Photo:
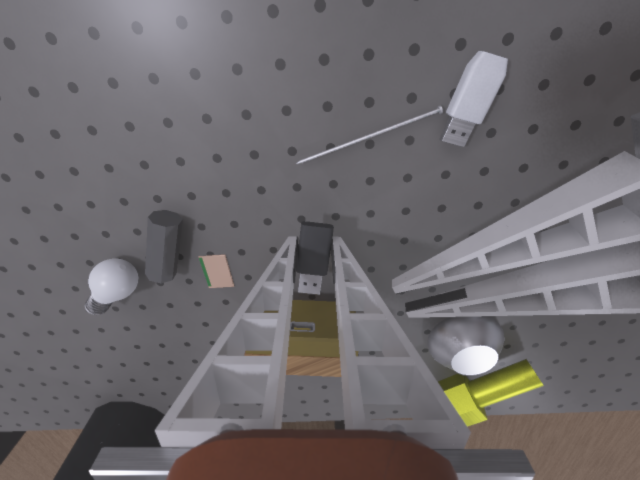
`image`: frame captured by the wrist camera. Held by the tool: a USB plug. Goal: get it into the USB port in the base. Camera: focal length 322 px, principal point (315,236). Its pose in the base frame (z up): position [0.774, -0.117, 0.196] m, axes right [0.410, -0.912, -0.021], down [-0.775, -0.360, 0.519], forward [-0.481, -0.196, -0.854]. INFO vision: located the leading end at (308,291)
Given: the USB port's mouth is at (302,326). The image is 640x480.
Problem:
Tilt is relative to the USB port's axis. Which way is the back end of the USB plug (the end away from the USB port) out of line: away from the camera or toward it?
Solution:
Away from the camera
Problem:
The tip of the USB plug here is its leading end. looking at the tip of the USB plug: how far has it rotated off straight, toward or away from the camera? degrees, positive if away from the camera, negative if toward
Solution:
-14°
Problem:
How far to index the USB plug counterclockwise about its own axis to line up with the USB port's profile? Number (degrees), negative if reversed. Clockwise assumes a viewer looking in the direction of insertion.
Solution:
-1
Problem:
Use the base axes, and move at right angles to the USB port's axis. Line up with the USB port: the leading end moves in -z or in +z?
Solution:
+z
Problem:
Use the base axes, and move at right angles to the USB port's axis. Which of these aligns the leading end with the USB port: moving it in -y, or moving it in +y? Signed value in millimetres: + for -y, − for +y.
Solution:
-2.9
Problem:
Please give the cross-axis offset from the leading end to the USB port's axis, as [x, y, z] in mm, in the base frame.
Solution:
[-1.2, 2.9, 3.9]
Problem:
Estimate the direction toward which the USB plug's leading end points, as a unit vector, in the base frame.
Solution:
[-0.93, -0.29, 0.25]
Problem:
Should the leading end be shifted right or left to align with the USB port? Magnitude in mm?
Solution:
3.3 mm left
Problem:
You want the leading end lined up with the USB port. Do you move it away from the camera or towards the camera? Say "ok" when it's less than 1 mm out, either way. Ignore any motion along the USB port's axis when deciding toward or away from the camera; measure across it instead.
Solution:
towards
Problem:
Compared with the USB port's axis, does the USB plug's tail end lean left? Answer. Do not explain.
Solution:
no
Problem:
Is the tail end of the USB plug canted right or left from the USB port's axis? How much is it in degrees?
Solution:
5 deg right
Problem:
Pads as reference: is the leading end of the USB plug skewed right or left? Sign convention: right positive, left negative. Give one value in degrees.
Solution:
-6
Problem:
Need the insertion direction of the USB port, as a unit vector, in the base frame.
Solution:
[-0.93, -0.38, 0.00]
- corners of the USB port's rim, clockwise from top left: (291,322), (313,323), (313,330), (290,329)
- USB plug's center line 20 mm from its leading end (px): (313,258)
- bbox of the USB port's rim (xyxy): [290, 322, 313, 330]
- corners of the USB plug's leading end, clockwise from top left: (298,288), (319,291), (319,294), (297,292)
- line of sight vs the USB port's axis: 43 deg
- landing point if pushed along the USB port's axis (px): (307,321)
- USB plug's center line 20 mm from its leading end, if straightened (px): (309,262)
